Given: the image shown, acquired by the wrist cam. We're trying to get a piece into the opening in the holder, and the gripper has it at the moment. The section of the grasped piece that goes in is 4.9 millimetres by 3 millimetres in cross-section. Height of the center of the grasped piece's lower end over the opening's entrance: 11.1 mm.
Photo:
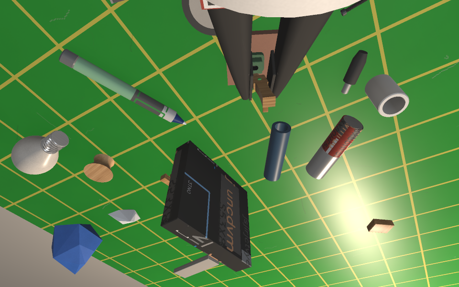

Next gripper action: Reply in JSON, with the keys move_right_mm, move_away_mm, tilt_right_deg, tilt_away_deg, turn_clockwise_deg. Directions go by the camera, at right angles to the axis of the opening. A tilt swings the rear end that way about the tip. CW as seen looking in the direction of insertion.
{"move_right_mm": 0.0, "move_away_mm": 0.0, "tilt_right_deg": -7, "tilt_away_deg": 7, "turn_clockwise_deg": 0}
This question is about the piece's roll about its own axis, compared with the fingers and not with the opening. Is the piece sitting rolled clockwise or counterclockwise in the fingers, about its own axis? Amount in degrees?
Can't tell exactly from this view: probably between 27° clockwise and 13° counterclockwise. I'd look again from closer, or from another side.
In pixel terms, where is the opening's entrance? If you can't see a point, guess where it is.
[254, 68]
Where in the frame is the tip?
[255, 75]
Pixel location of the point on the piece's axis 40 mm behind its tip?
[267, 98]
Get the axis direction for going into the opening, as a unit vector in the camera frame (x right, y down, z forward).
[0.00, -0.66, 0.75]
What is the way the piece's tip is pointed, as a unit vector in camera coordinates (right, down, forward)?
[-0.10, -0.55, 0.83]
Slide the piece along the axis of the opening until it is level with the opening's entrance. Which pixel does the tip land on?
[254, 68]
